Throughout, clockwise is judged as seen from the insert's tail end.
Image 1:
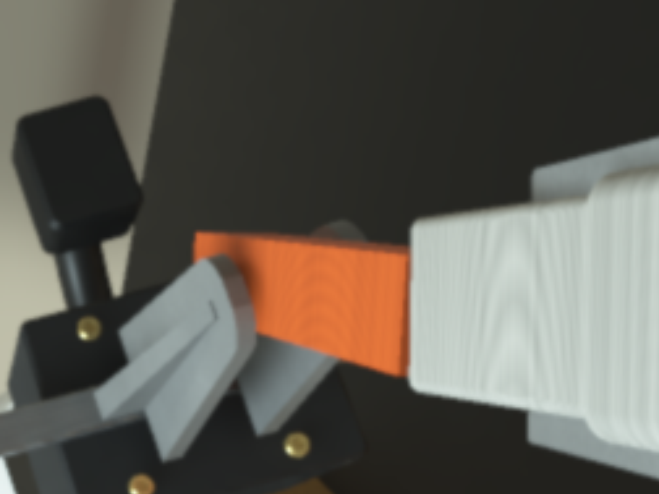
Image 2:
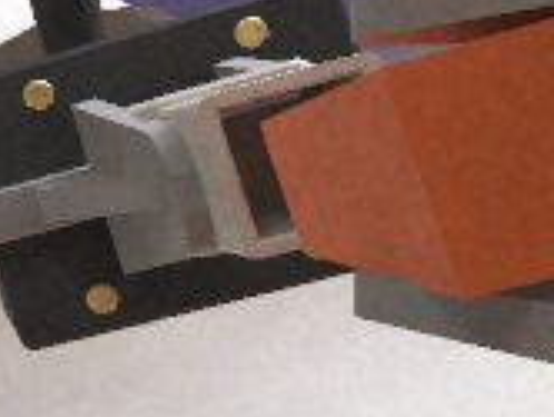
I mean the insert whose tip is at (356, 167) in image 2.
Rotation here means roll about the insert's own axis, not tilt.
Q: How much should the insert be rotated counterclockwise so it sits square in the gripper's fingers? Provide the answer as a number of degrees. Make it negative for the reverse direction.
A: -16
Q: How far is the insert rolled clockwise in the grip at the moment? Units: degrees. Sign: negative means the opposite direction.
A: -16
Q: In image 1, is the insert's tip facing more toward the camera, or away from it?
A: toward
